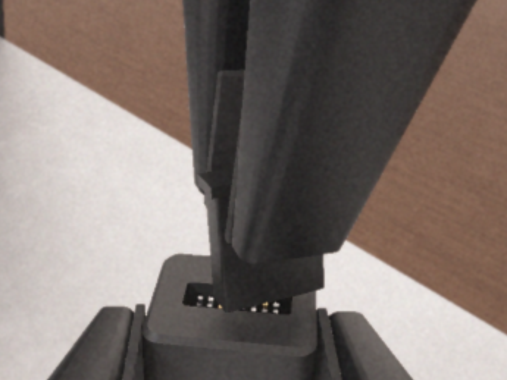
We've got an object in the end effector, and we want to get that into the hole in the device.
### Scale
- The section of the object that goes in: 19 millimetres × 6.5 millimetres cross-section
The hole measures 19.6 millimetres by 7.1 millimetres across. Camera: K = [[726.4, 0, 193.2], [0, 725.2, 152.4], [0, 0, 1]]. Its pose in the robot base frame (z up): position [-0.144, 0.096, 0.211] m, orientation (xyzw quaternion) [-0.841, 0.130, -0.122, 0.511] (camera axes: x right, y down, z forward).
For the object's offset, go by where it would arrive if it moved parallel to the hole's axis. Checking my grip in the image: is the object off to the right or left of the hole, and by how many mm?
Right, 5.6 mm
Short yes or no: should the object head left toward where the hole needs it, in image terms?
Yes
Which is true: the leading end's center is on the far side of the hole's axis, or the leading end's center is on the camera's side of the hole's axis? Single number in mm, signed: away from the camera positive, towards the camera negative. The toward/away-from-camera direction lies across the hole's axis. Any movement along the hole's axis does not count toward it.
-1.9
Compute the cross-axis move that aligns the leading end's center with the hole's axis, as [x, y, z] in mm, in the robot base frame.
[-4.2, 4.1, -0.4]
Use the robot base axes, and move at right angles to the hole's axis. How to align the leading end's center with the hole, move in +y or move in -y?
+y
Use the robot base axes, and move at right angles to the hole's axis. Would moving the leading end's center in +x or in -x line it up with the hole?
-x
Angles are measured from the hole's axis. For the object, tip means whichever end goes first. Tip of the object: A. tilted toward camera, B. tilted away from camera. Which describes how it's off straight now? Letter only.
A
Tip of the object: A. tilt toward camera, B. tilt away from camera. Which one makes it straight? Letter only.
B
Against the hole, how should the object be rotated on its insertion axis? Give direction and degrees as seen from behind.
Clockwise 26°
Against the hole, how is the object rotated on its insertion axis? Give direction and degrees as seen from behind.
Anticlockwise 26°
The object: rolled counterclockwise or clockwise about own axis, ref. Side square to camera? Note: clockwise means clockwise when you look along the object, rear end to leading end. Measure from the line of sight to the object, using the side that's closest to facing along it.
counterclockwise
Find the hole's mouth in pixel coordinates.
(237, 297)
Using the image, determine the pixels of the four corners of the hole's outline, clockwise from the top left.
(187, 281), (292, 290), (291, 315), (181, 305)
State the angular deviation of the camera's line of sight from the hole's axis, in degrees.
52
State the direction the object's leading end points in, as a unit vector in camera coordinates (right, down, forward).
[0.08, 0.94, 0.33]
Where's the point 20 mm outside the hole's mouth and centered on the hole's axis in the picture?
(240, 203)
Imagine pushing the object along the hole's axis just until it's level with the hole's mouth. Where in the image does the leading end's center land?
(268, 306)
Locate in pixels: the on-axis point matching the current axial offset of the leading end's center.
(238, 284)
